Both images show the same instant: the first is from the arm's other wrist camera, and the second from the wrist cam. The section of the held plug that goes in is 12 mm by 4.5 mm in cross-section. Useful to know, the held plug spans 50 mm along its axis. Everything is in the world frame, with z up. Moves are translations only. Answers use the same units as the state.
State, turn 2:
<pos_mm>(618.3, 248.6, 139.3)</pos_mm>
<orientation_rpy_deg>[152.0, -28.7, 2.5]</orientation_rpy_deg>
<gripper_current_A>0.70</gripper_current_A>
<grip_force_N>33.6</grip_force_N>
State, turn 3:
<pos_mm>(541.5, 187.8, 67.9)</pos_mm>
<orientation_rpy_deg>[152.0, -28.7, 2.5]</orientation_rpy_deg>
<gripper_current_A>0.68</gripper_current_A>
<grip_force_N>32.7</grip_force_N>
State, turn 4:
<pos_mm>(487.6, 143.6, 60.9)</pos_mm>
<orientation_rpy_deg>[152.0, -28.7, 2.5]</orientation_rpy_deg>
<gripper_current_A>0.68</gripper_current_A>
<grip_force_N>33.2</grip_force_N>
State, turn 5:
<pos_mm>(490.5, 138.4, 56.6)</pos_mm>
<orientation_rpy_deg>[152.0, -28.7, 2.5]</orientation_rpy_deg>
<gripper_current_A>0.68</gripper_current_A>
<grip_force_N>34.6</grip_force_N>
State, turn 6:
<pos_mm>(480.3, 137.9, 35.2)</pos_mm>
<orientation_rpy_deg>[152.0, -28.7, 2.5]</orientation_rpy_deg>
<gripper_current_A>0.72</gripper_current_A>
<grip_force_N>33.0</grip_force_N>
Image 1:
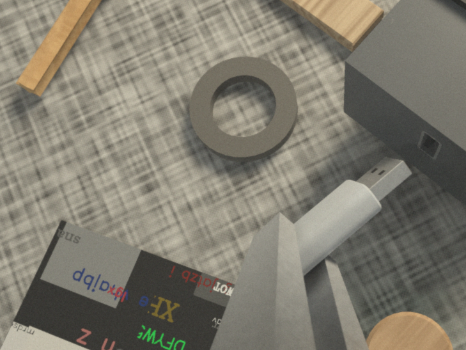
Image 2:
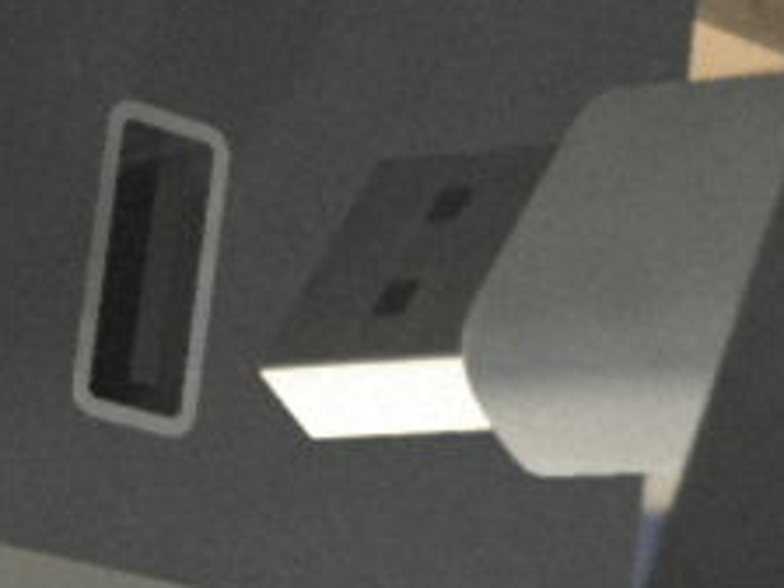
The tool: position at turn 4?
(487.6, 143.6, 60.9)
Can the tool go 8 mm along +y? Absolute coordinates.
(480.3, 145.9, 35.2)
